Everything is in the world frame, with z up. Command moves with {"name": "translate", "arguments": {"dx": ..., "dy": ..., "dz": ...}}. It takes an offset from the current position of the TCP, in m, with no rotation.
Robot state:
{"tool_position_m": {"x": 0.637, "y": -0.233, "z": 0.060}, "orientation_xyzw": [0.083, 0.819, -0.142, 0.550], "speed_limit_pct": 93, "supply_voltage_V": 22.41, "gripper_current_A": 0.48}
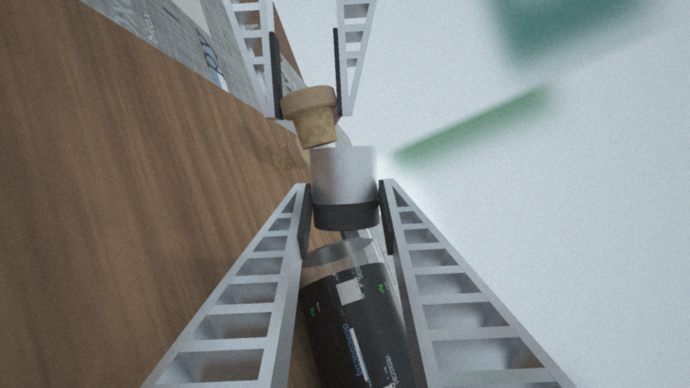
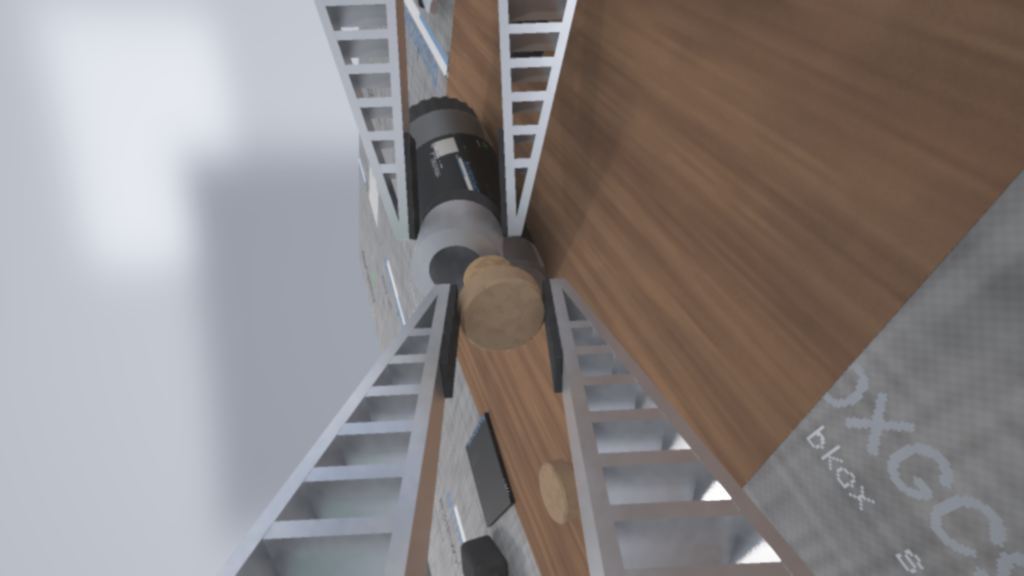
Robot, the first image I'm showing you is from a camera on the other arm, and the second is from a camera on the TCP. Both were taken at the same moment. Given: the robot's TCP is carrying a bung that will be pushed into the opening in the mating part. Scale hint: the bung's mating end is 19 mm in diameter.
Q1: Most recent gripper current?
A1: 0.48 A
